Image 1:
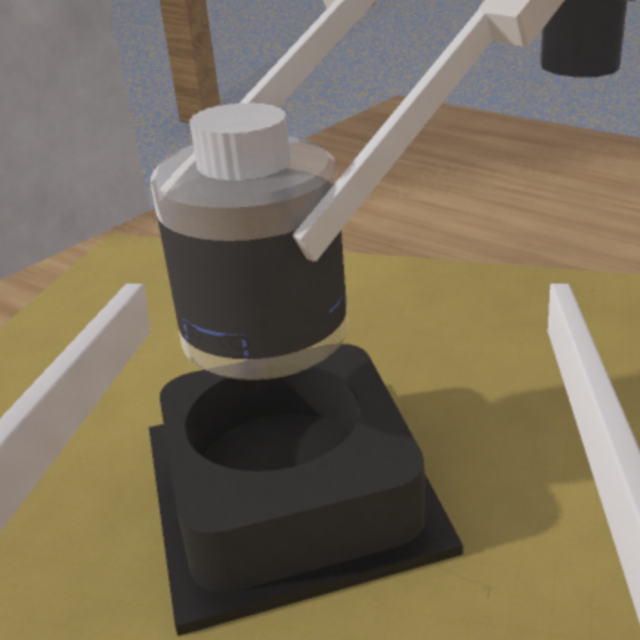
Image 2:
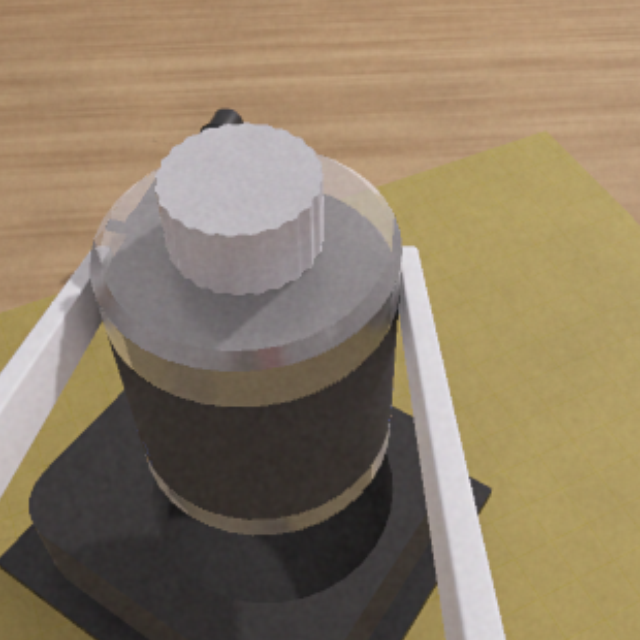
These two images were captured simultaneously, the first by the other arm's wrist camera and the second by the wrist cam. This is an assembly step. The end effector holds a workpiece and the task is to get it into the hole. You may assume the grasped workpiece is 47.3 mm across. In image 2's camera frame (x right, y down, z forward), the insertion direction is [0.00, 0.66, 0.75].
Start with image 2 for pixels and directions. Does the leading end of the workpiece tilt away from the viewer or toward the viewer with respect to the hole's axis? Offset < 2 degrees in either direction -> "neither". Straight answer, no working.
neither
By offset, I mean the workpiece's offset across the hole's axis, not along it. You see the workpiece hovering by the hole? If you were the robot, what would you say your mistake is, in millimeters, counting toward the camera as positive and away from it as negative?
+1.9 mm
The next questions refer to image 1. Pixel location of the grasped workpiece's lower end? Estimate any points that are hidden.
(266, 336)
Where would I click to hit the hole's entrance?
(273, 413)
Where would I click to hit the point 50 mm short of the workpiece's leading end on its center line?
(245, 173)
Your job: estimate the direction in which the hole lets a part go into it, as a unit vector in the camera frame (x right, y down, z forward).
[0.01, 0.86, 0.52]
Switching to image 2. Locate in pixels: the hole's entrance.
(272, 484)
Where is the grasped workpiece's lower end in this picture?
(268, 426)
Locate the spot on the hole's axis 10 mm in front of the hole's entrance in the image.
(270, 461)
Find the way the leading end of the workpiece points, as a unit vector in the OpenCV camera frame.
[0.00, 0.66, 0.75]
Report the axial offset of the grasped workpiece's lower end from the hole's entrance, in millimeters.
26.5 mm
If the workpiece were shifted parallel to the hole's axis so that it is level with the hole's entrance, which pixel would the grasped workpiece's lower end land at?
(275, 492)
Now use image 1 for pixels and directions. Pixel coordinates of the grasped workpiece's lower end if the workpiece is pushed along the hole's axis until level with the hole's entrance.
(276, 409)
